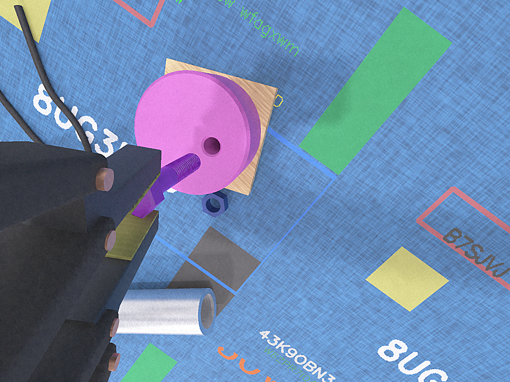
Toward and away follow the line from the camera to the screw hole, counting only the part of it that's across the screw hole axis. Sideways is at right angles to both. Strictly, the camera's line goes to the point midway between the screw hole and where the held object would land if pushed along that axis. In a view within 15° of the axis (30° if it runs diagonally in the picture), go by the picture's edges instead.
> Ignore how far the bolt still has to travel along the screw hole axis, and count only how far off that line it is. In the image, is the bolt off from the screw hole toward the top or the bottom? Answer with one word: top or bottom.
bottom

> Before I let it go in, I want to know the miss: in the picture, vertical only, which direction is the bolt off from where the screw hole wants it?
Down

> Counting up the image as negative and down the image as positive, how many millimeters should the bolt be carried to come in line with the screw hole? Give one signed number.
-2.8 mm

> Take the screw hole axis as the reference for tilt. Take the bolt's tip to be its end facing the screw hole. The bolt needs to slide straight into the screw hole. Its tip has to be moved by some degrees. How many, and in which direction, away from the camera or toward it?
2 degrees, away from the camera.

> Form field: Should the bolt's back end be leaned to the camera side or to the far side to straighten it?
The back end should be leaned 2° to the camera side.
